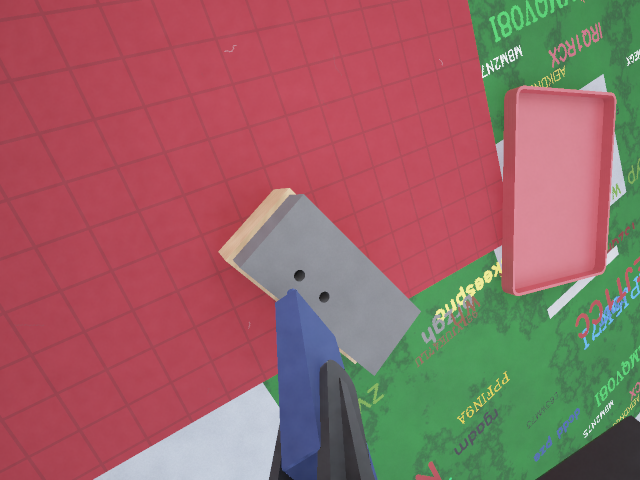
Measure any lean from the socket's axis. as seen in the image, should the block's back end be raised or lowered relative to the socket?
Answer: it should be raised.

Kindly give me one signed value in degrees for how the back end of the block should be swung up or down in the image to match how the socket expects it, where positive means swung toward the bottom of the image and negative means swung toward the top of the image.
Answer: -14.4°

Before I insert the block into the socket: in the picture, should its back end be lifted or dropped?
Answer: Lifted

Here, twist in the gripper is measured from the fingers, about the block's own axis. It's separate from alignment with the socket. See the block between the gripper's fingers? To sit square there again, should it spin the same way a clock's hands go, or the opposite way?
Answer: It should spin the opposite way to a clock's hands, by 9.4°.

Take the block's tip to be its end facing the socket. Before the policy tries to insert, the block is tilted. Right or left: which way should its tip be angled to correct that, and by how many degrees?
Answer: Left, 13.9 degrees

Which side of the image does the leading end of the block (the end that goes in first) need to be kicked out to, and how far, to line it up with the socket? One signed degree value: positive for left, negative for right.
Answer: 13.9°

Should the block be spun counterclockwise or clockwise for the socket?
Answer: Counterclockwise

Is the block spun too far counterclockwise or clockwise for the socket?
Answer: Clockwise

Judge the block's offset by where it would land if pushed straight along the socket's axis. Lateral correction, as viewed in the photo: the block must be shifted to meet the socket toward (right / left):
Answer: Right

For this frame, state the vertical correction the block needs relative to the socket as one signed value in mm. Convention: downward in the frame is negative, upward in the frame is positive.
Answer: +6.6 mm

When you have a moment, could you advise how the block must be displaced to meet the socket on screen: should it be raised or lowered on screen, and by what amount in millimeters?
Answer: Raised, 6.6 mm
